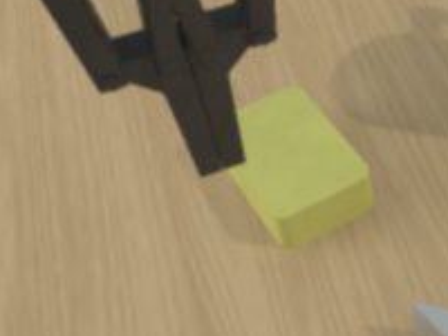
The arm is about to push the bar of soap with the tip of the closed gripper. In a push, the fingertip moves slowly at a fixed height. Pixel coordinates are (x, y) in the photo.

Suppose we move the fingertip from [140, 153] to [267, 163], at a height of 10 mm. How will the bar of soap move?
It slides, and turns clockwise by about 10° (seen from above).
